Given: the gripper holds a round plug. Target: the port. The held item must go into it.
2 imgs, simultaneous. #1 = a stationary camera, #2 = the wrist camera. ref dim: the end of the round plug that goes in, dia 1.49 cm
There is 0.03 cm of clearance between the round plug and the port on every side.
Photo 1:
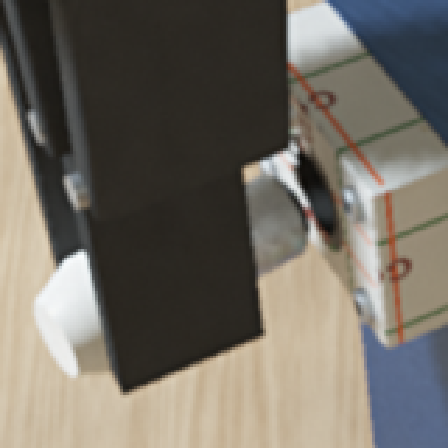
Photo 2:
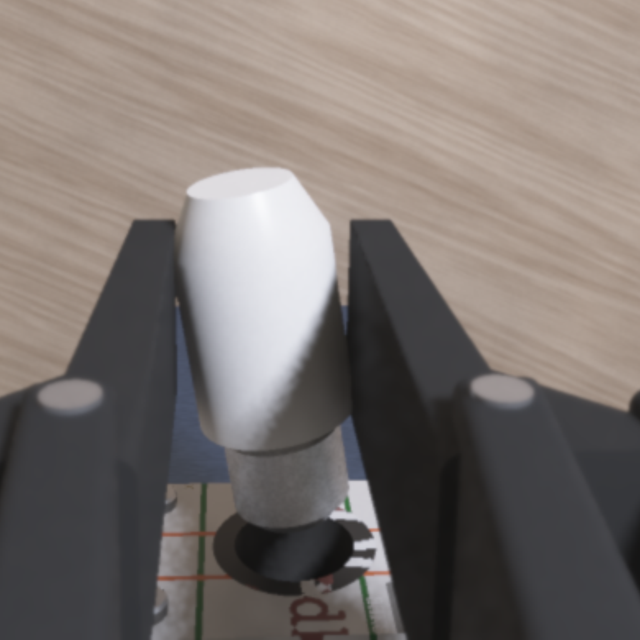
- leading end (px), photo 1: (292, 208)
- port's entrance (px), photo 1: (315, 193)
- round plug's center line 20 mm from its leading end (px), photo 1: (188, 265)
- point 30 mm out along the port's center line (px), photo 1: (144, 260)
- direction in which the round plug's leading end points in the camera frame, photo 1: [0.77, -0.40, 0.50]
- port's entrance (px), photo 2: (294, 544)
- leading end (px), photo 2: (294, 508)
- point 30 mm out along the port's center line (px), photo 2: (298, 324)
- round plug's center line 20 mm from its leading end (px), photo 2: (270, 365)
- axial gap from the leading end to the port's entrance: 4.2 mm
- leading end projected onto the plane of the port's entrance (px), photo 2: (293, 538)
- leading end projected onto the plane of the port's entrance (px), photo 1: (316, 198)
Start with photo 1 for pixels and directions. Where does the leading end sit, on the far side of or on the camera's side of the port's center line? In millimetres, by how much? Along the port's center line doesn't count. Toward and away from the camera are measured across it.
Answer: 0.9 mm to the far side
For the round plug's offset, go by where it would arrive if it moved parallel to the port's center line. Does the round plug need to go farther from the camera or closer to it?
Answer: Closer to the camera, by 0.9 mm.
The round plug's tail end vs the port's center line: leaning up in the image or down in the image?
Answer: down
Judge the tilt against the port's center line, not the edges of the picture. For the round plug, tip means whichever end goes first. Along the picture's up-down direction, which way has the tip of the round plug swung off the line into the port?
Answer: Upward
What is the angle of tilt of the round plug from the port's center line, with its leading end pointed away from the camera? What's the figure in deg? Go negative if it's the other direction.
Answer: 6
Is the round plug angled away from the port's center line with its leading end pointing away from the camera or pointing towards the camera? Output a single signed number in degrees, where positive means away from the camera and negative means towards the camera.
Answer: 6
